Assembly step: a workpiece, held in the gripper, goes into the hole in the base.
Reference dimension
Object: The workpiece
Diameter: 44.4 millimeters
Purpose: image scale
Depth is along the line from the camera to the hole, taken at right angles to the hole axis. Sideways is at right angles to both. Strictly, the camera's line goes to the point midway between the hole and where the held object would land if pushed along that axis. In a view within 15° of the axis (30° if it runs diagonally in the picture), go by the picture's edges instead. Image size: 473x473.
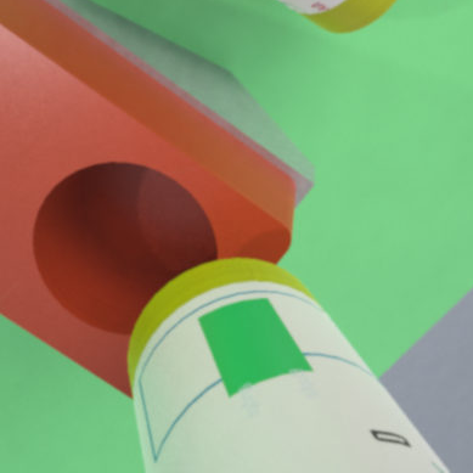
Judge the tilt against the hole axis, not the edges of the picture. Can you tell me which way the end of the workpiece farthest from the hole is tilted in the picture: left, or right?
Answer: Right

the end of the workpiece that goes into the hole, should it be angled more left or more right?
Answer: right

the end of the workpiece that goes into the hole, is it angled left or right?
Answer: left

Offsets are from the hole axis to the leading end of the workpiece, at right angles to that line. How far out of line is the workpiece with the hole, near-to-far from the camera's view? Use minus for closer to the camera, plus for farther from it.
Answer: +1 mm

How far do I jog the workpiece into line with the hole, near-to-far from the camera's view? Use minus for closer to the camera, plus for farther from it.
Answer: -1 mm

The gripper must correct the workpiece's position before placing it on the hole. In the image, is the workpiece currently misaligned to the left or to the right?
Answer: To the right

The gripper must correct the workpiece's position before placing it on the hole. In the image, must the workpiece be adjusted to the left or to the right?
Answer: To the left

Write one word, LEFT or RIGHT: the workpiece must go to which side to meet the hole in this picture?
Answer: LEFT
